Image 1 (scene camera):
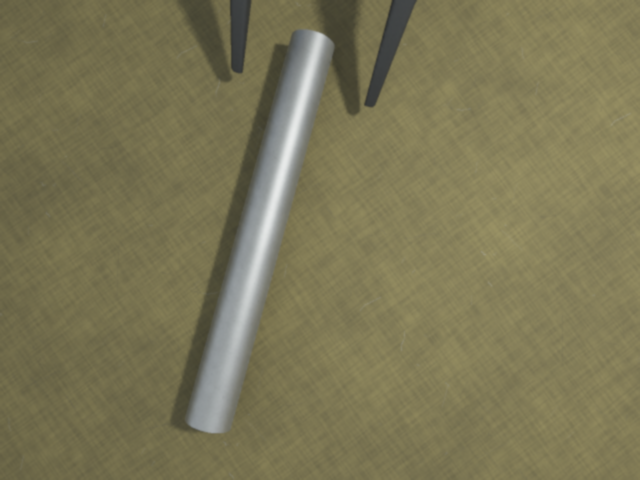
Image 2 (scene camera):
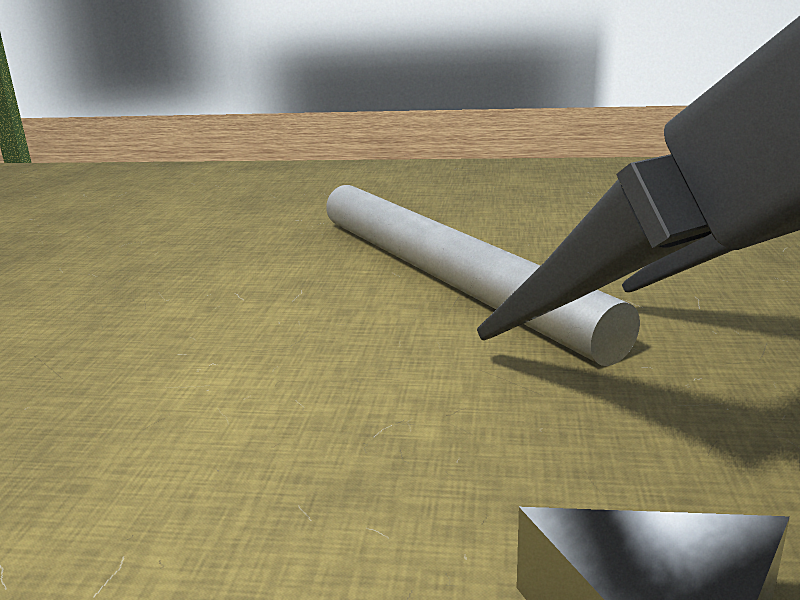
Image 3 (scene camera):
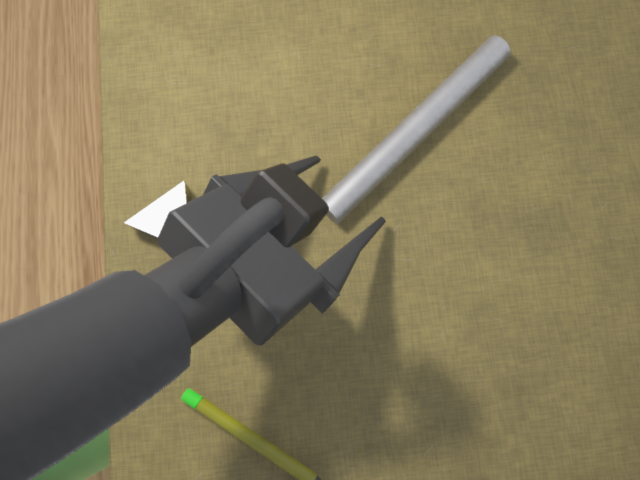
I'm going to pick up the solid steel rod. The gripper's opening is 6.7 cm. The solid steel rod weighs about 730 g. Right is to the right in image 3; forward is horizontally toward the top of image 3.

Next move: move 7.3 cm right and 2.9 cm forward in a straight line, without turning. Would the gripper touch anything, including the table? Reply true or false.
true
